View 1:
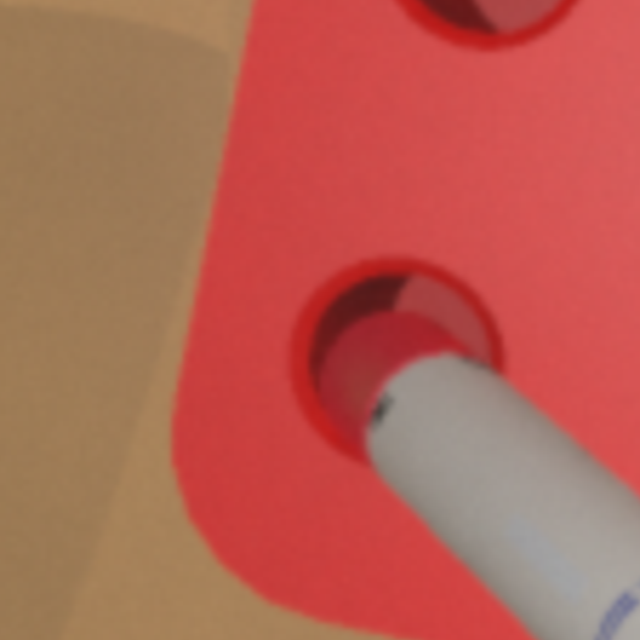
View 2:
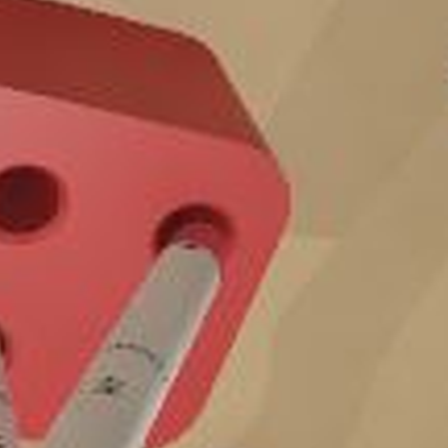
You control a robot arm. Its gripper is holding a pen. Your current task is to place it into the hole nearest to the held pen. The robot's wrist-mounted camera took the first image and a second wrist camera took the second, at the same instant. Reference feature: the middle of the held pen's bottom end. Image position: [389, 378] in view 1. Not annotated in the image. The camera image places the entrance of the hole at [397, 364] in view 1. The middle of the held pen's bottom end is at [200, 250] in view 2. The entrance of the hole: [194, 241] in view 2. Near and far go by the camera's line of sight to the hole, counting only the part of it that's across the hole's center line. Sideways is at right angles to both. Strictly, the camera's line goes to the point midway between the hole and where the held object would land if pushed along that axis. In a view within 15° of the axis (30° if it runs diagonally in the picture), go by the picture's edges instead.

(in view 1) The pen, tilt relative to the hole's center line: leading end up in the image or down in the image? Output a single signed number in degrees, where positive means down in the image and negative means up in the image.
-12
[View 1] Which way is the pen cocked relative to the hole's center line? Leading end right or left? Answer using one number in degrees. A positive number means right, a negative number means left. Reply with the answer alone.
-24
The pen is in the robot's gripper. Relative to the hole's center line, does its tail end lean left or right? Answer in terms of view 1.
right
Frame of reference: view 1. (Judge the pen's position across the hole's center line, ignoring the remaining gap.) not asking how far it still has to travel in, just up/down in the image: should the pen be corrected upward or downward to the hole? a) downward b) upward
b
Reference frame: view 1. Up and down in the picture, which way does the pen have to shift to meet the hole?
Up
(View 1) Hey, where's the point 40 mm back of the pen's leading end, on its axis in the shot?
[605, 583]
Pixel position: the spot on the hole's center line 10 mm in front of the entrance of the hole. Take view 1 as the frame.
[372, 375]
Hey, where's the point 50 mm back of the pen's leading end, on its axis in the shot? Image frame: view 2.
[130, 377]
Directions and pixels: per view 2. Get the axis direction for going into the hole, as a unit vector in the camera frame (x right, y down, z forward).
[-0.12, -0.61, 0.79]
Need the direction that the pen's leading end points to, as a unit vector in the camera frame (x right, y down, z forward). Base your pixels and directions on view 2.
[0.29, -0.39, 0.88]
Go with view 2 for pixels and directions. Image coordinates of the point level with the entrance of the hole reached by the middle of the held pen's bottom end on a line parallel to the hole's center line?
[194, 237]
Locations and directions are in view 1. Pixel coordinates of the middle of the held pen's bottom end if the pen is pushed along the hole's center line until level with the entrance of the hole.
[398, 374]
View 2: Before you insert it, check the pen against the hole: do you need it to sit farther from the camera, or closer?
Farther
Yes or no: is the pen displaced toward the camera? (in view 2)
Yes
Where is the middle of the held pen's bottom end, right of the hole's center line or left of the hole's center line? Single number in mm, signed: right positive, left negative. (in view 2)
0.3
